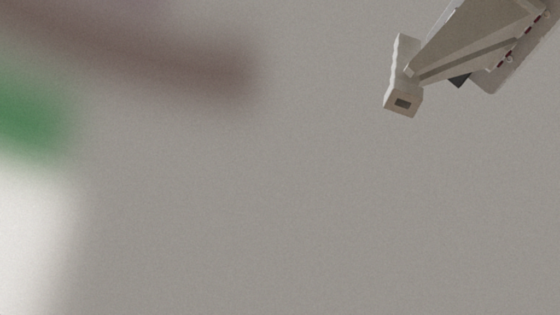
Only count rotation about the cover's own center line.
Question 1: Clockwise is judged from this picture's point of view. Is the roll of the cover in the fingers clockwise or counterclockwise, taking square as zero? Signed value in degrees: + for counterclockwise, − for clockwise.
7
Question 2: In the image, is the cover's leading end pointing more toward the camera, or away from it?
toward
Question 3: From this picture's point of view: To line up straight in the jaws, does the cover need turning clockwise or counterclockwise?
clockwise
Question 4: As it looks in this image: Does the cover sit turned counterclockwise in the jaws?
yes
